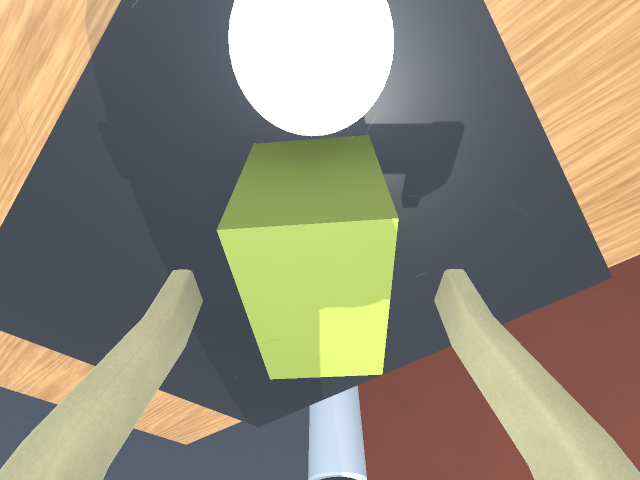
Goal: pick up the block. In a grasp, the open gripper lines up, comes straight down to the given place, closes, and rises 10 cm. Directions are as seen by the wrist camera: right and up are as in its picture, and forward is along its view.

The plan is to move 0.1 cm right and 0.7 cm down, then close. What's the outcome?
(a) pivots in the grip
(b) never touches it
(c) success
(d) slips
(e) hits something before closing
c

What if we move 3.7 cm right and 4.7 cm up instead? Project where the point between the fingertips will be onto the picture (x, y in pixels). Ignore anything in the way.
[402, 180]

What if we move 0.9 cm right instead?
[339, 286]

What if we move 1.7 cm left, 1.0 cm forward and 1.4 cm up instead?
[281, 254]

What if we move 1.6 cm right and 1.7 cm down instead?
[355, 324]
